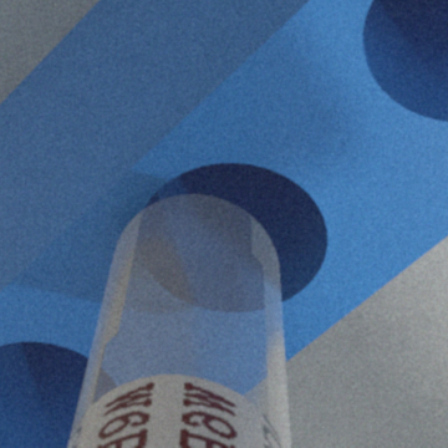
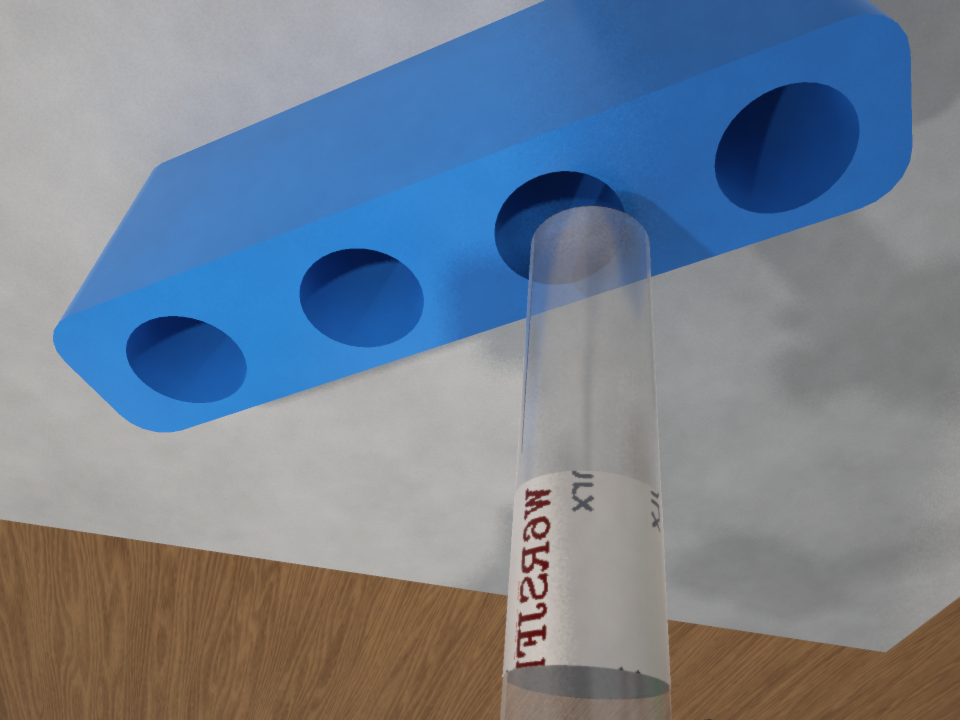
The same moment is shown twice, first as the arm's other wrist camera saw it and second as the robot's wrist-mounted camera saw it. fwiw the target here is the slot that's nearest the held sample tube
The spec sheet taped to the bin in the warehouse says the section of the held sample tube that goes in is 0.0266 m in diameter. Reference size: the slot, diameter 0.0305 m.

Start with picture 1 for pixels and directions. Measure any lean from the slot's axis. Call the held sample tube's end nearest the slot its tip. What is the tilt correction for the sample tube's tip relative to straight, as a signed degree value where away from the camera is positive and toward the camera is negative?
-16.8°
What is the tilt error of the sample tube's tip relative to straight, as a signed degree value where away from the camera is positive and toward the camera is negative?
+16.8°
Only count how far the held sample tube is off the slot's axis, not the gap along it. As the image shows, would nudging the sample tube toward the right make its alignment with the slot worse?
No
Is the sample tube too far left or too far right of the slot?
left
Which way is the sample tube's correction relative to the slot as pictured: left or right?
Right
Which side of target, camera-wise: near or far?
Far.
